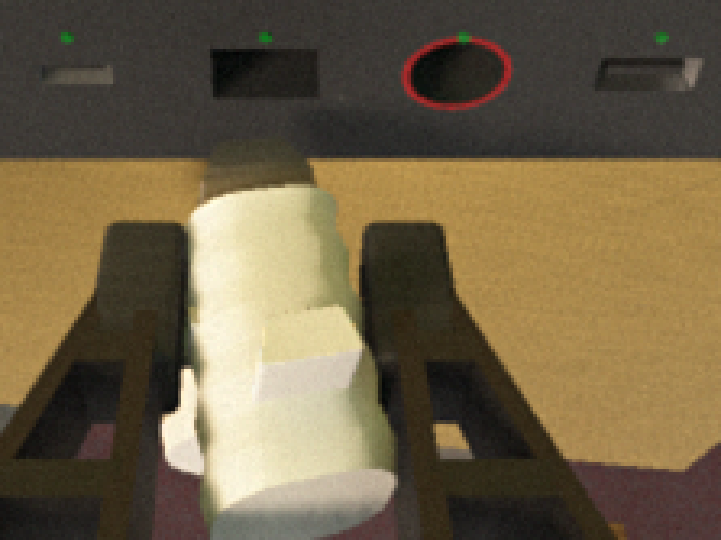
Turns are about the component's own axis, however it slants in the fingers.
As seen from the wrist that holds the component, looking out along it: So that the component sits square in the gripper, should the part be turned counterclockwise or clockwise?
counterclockwise

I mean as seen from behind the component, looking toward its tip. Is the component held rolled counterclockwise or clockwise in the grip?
clockwise
